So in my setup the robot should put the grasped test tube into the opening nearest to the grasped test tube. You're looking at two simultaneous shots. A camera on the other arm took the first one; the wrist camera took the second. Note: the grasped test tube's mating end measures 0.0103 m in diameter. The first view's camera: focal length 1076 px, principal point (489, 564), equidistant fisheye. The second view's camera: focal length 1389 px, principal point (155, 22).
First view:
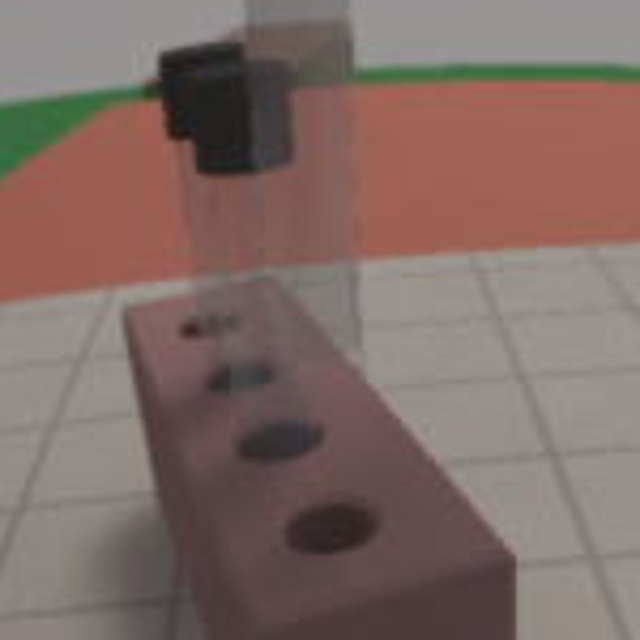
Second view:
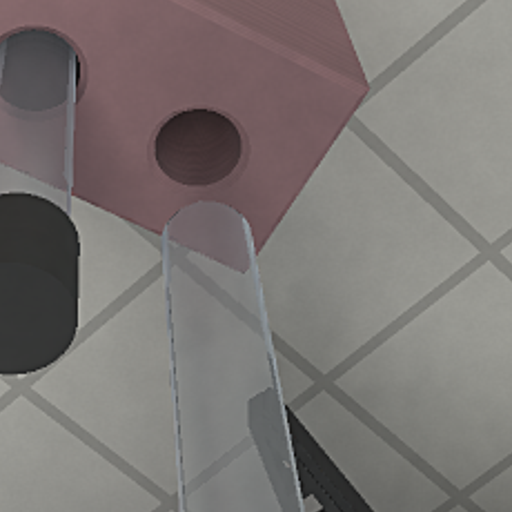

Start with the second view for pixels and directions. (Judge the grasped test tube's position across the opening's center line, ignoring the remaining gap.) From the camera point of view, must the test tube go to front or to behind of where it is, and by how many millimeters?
To behind, 1.6 mm

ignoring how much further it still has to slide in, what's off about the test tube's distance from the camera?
it's too close

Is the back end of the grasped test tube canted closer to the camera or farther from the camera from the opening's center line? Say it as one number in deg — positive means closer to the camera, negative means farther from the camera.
+2.3

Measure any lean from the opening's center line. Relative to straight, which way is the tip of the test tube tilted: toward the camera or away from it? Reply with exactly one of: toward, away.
away
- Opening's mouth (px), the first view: (329, 522)
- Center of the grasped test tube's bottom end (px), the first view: (316, 345)
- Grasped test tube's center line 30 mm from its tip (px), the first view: (300, 78)
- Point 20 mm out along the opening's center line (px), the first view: (312, 373)
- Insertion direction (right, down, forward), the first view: [0.02, 0.81, 0.59]
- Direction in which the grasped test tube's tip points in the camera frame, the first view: [-0.01, 0.83, 0.56]
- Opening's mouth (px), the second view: (198, 151)
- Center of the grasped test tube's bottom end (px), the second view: (206, 237)
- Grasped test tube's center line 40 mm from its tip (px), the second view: (236, 472)
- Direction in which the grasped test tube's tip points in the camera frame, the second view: [-0.03, -0.37, 0.93]
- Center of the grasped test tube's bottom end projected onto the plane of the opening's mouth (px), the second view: (194, 141)
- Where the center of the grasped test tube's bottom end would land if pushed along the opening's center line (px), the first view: (334, 515)
